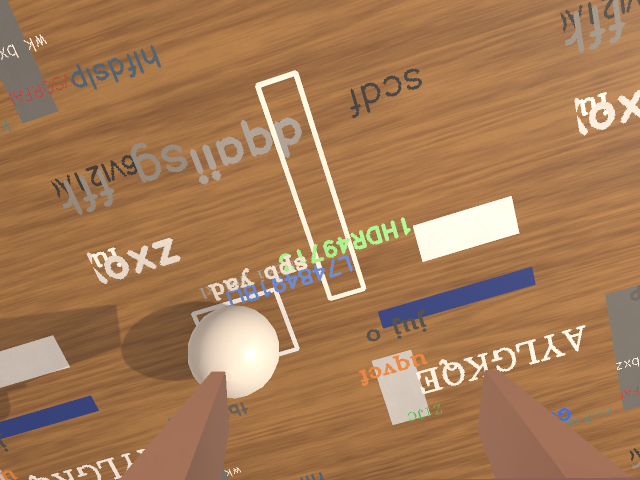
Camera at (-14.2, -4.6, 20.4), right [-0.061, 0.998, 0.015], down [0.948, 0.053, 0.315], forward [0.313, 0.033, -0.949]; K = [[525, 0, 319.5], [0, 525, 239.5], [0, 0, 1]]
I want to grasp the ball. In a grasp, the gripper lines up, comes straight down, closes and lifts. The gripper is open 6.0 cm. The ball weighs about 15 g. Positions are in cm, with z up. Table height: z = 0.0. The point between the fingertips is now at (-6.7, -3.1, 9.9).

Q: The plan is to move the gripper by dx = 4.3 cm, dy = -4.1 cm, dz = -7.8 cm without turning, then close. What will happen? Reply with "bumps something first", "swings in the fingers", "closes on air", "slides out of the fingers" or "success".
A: success

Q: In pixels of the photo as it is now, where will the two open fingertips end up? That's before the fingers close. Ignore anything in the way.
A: (152, 371) and (303, 370)
